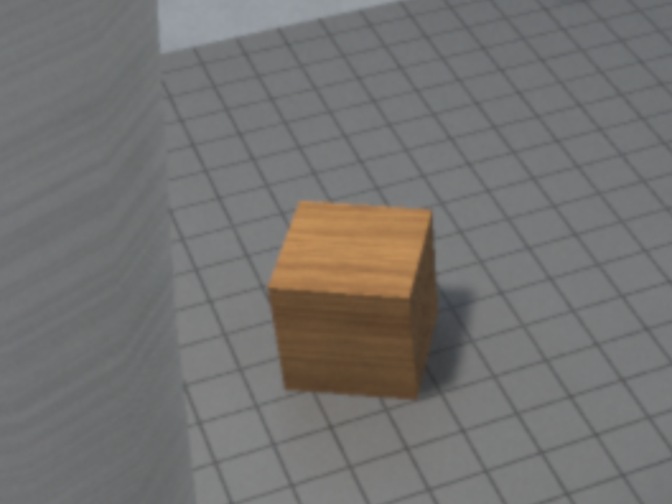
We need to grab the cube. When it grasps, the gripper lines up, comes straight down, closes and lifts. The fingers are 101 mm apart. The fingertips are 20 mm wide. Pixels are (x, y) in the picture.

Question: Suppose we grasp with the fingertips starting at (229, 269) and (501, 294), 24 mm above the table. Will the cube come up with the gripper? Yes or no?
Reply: Yes
